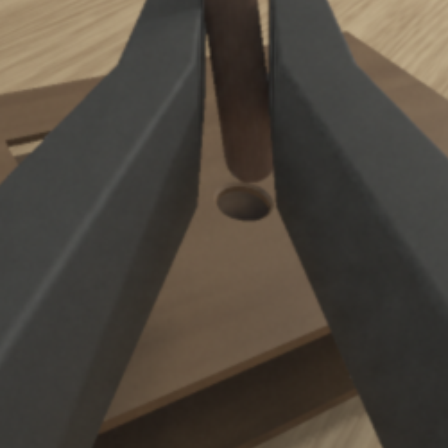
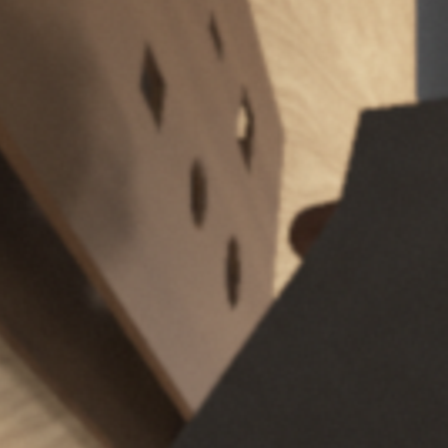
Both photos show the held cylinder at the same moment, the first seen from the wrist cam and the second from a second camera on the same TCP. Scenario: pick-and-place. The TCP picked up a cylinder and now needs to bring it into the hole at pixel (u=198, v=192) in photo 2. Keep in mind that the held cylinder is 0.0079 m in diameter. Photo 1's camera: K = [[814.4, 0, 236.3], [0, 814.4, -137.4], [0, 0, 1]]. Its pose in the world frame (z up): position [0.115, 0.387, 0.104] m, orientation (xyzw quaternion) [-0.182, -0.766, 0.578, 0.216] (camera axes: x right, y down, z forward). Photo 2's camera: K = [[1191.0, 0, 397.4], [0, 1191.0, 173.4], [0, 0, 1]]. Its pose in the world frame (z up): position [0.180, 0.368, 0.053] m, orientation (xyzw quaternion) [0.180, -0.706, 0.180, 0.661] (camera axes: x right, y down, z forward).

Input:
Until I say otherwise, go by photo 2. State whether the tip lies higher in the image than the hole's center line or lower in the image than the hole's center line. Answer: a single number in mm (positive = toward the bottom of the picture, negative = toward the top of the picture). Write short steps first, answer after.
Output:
Tip at (289,242), hole at (198,192)
Gap along the axis ≈ 14.1 mm
Pushed straight in, it lands at (177,243)
Its miss has a component of 50.7 px toward the bottom of the picture
Scale that way ≈ 7.71 px/mm
Offset = 50.7 / 7.71 = 6.6 mm
Final answer: 6.6
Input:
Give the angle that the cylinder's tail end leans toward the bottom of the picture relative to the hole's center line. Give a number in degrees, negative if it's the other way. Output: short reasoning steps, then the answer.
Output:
Tip at (289,242)
10 mm back along its center line: (366,224)
If it were straight, that would be at (369,241)
The difference has a component of 16.8 px toward the top of the picture
At about 8.14 px/mm, that's 16.8 / 8.14 = 2.1 mm
Its tail end leans asin(2.1 / 10) = 12° that way, so its tip points toward the bottom of the picture
Final answer: -12
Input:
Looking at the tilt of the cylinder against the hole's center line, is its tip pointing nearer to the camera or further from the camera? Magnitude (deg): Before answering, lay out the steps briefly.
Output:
If it were straight, the cylinder would be seen about 81° from end-on
It's seen about 74° from end-on
Its tail end leans 81 - 74 = 7° nearer to the camera, so its tip points further from the camera
Final answer: 7° further
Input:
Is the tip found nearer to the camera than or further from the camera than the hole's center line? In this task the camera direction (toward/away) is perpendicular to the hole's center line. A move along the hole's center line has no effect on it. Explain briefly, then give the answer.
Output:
Photo 2: tip at (289,242), hole at (198,192)
Photo 1: tip at (254,177), hole at (243,200)
Let g be the gap along the axis, d the offset away from photo 2's camera, and s the offset downward in photo 2
s ≈ 6.6 mm
In photo 2 it looks 11.0 mm out along the axis: 0.97 g + 0.23 d = 11.0
In photo 1 it looks 1.0 mm across the axis (right is positive): 0.42 d + 0.91 s = 1.0
Solving: g = 14.2 mm, d = -11.9 mm
Final answer: Nearer
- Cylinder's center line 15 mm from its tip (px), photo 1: (241,87)
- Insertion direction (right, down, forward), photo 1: [-0.12, 0.96, 0.24]
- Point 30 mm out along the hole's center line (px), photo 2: (421,189)
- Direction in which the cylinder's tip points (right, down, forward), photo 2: [-0.96, 0.22, 0.18]
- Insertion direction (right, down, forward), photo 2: [-1.00, 0.02, 0.06]
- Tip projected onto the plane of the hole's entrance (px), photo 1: (242,257)
